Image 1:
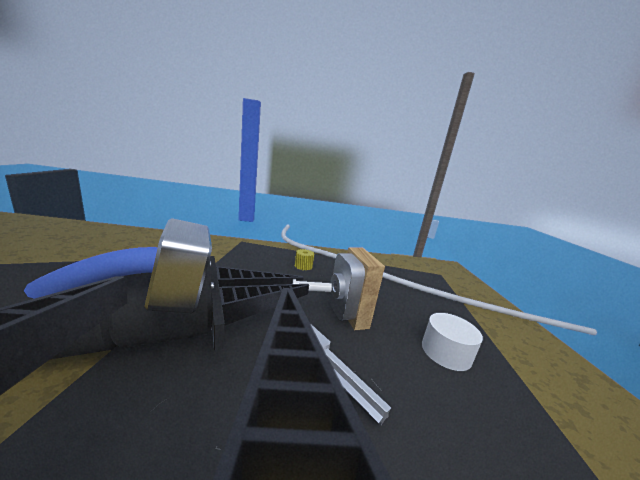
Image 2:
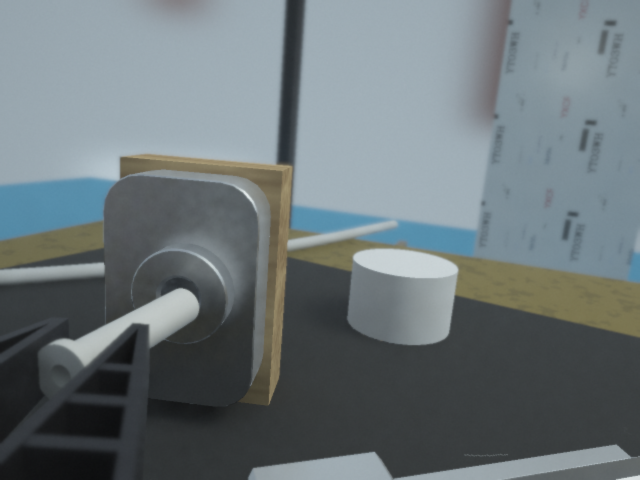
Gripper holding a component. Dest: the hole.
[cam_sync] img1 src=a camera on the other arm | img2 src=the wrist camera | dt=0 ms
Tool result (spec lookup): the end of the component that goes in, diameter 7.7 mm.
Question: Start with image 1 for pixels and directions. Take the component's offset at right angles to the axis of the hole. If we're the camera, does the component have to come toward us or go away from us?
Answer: away from us
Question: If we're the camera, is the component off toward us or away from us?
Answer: toward us
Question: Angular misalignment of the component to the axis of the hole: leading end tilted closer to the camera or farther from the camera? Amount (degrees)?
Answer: Closer, 10 degrees
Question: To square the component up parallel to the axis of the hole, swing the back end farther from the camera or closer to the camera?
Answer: Closer
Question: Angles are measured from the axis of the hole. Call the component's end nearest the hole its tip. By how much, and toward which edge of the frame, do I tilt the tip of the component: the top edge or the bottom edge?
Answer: 6° toward the top edge
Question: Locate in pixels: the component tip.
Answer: (330,287)
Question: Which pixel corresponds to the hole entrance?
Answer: (334,286)
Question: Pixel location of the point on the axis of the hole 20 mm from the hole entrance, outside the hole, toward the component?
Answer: (313,286)
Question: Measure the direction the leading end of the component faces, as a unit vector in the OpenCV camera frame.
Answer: [0.98, 0.09, 0.15]
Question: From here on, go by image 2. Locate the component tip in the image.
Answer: (183,305)
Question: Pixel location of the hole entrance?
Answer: (178,297)
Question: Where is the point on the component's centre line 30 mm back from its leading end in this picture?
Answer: (79,365)
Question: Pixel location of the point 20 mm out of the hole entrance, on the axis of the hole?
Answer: (138,333)
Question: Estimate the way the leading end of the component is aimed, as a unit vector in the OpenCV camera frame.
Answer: [0.29, -0.20, 0.94]
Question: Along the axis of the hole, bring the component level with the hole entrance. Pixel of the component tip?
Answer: (191,297)
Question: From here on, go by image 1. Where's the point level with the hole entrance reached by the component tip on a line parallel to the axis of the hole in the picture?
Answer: (336,287)
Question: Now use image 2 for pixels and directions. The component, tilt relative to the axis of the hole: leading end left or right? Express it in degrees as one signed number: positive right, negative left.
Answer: 11
